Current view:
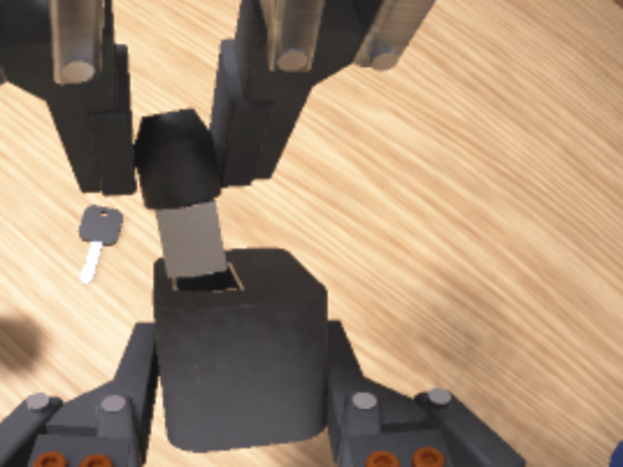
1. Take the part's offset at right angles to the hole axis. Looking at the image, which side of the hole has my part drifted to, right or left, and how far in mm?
Left, 2.0 mm
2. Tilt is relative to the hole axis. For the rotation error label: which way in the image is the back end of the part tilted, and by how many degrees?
Left, 6°
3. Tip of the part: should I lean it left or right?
Left.
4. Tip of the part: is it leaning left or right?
Right.
